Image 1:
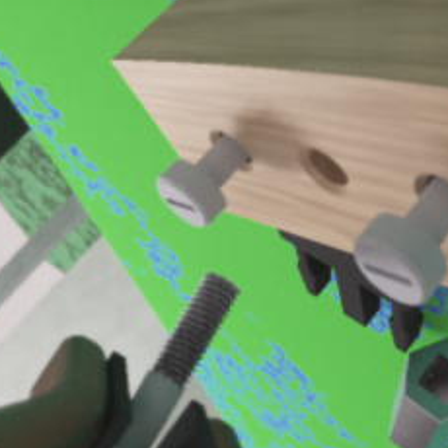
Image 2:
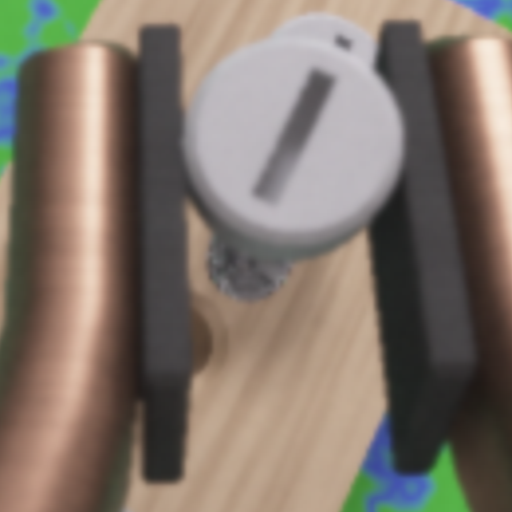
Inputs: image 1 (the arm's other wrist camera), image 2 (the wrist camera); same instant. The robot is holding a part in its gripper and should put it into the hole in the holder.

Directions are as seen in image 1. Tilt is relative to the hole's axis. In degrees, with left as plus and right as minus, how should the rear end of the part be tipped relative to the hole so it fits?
+12°
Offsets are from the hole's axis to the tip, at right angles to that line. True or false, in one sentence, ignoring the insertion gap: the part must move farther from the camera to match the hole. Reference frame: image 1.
False, it must not move farther from the camera.
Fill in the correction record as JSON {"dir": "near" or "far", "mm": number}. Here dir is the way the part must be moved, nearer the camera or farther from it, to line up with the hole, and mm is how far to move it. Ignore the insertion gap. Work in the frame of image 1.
{"dir": "near", "mm": 2.1}
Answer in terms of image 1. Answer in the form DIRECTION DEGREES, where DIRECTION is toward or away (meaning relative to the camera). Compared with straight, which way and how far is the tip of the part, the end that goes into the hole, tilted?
toward 3
